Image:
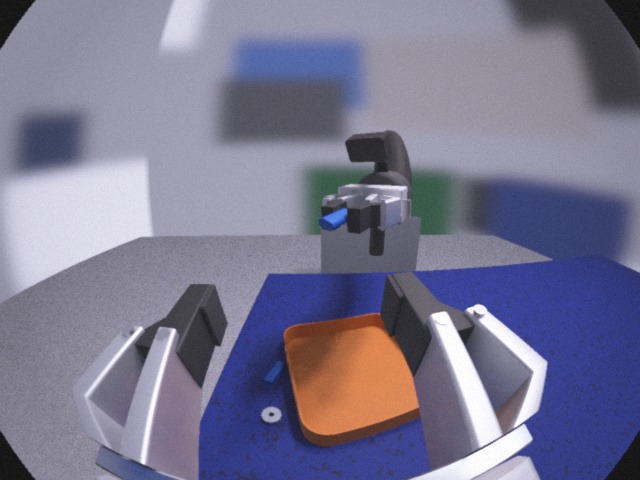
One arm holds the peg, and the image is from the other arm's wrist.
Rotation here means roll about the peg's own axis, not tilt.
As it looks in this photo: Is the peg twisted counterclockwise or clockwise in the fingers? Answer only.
clockwise
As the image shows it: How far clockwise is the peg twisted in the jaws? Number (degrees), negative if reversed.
24
